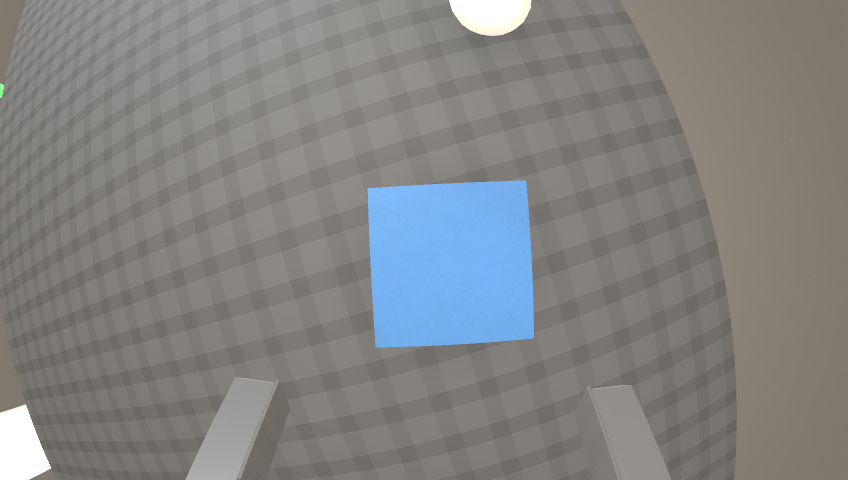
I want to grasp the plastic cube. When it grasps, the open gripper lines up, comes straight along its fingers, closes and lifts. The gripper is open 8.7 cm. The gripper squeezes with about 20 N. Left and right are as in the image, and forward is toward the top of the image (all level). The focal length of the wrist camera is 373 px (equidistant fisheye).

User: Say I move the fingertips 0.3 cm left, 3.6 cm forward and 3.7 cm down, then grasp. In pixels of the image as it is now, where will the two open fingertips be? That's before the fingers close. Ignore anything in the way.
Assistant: [311, 271] and [542, 275]

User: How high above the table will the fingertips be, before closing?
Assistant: 5.3 cm

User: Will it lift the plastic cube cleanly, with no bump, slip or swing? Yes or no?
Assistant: Yes
